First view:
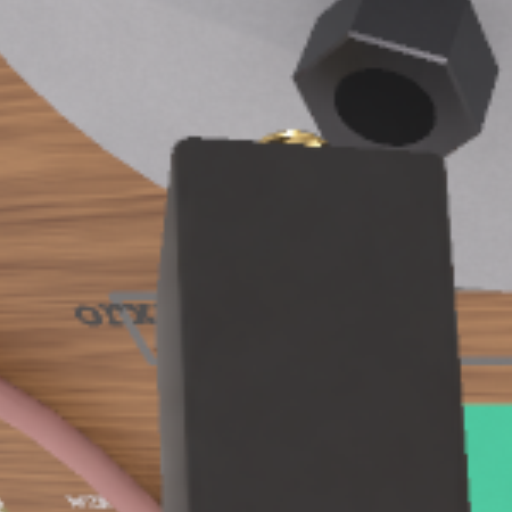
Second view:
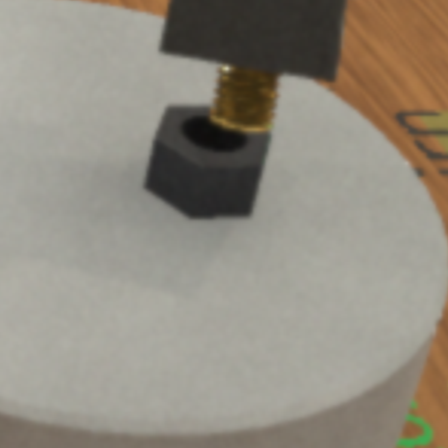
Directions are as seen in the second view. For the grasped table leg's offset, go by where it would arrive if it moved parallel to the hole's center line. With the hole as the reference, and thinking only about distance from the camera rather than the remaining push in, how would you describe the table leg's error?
Closer to the camera than the target
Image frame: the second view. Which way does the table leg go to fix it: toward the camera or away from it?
Away from the camera, 8 mm.
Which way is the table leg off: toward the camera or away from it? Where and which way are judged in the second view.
Toward the camera, 8 mm.
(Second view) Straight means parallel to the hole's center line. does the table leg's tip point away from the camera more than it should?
no
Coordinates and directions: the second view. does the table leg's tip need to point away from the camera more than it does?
yes
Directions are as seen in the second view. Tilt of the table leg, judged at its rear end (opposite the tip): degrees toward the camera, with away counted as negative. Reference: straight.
-18°
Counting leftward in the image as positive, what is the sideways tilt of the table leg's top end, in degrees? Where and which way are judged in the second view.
4°
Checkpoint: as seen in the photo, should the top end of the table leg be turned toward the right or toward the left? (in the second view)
right
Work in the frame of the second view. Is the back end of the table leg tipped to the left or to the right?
left
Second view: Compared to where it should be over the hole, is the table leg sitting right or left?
right
